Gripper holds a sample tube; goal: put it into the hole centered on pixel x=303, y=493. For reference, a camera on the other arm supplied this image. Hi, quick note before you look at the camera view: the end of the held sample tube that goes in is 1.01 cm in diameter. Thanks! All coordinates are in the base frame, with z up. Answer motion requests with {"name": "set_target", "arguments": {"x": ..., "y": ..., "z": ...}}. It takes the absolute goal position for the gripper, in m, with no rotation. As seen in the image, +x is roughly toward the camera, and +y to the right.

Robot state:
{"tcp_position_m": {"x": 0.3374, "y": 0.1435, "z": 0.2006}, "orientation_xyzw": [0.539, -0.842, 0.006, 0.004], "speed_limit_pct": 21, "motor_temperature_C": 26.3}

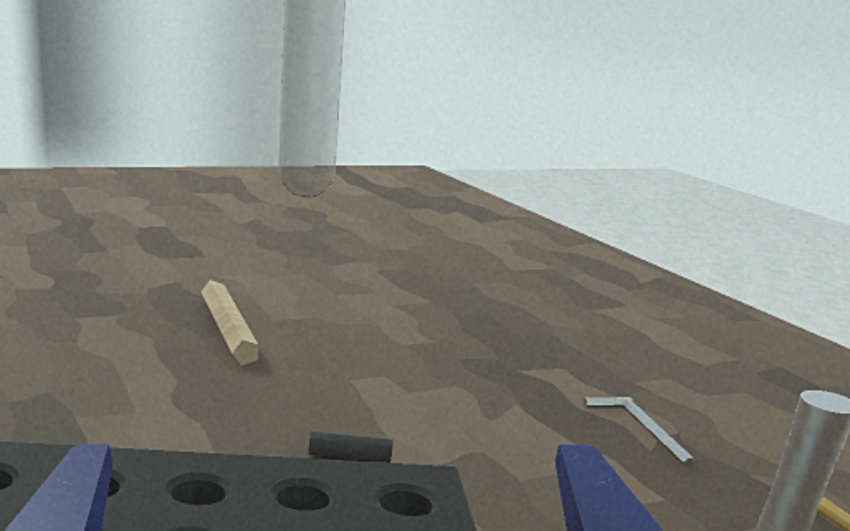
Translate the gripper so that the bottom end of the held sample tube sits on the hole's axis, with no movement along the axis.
{"name": "set_target", "arguments": {"x": 0.3473, "y": 0.1481, "z": 0.2006}}
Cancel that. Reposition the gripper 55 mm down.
{"name": "set_target", "arguments": {"x": 0.3374, "y": 0.1435, "z": 0.1456}}
